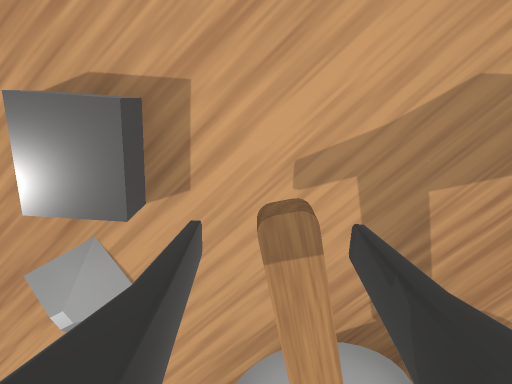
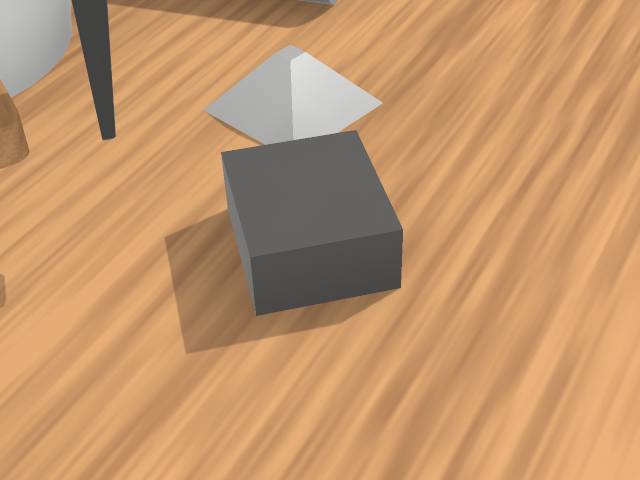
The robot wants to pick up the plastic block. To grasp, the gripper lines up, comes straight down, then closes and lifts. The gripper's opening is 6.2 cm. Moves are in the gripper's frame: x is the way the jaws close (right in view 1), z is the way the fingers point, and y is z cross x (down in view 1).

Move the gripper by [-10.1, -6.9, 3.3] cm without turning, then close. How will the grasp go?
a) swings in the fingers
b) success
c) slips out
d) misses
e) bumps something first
d

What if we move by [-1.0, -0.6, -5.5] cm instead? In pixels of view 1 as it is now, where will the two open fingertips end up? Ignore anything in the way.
[122, 311] and [377, 317]

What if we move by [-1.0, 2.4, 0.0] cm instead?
[181, 286] and [322, 289]

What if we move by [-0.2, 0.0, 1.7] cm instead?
[202, 221] and [334, 224]

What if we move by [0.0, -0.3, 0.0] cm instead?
[201, 230] and [351, 233]

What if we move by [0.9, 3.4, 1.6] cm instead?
[227, 286] and [351, 289]
